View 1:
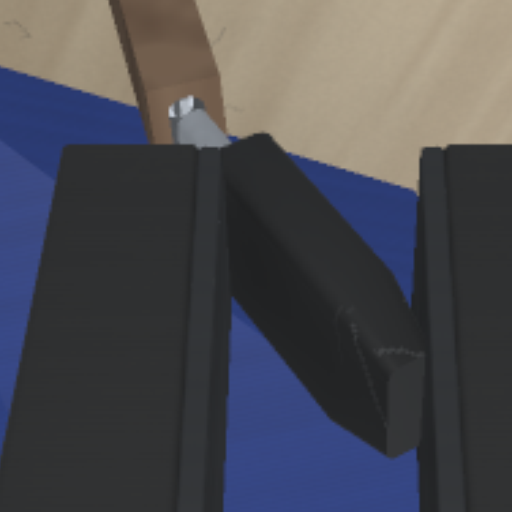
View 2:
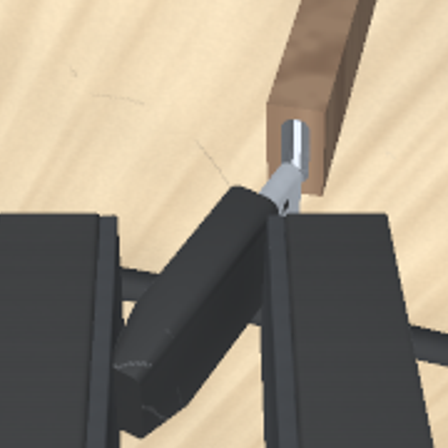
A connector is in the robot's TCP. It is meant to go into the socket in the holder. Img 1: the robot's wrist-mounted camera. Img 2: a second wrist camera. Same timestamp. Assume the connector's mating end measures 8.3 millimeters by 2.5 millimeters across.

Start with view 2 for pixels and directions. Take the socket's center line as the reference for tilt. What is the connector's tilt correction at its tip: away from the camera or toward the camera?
The tip needs 4° away from the camera.
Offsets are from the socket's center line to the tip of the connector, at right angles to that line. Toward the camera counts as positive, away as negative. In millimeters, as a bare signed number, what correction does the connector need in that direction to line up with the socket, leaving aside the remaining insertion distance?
2.0
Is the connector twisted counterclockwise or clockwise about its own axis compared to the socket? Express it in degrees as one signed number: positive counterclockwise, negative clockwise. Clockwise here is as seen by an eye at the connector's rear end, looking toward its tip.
-3
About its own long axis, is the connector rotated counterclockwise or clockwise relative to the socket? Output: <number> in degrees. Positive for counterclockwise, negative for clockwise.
-3
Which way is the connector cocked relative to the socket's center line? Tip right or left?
Right
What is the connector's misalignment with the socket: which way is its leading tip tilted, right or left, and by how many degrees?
Right, 17 degrees
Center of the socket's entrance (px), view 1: [190, 137]
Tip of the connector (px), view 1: [193, 149]
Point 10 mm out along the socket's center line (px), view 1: [218, 229]
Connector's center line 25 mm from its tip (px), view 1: [375, 365]
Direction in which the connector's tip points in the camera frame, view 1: [-0.53, -0.61, 0.59]
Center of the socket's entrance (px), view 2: [295, 151]
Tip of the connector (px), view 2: [290, 191]
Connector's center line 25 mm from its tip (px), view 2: [151, 369]
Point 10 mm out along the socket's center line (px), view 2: [273, 224]
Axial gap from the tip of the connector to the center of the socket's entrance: 3.4 mm
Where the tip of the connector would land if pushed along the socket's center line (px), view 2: [298, 167]
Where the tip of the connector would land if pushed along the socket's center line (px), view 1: [184, 118]
